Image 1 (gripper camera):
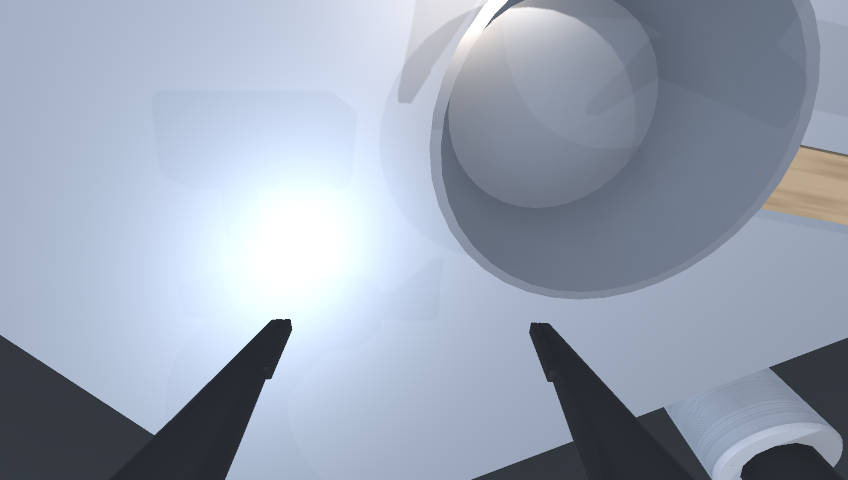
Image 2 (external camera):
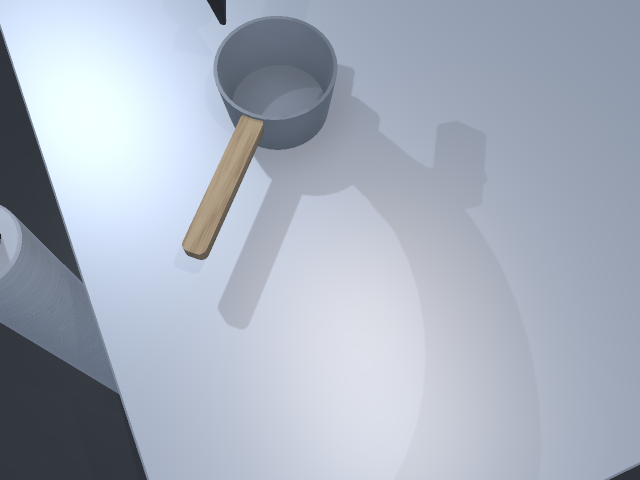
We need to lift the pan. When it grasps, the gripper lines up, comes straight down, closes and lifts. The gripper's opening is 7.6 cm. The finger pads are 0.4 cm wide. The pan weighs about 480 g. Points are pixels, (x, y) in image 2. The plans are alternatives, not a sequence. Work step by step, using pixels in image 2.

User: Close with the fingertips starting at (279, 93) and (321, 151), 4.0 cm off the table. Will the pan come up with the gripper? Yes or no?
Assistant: Way in: clear.
The fingers overlap it by 2.8 cm from their tips.
Width at the pads: 0.5 cm
Once gripped, the pads press on it about 5° from head-on.
Weight: about 480 g
Center of mass: (273, 98), 4.9 cm horizontally from the middle of where it's gripped
The pads can hold that.
Answer: Yes

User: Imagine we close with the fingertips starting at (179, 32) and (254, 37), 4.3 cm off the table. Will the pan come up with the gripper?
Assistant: Way in: a finger hits the pan at (254, 22).
Answer: No

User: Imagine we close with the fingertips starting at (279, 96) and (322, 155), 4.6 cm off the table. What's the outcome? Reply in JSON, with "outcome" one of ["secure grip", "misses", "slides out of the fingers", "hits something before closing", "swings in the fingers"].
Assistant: Way in: clear.
The fingers overlap it by 2.3 cm from their tips.
Width at the pads: 0.5 cm
Once gripped, the pads press on it about 5° from head-on.
Weight: about 480 g
Center of mass: (273, 98), 4.9 cm horizontally from the middle of where it's gripped
The pads can hold that.
Answer: {"outcome": "secure grip"}
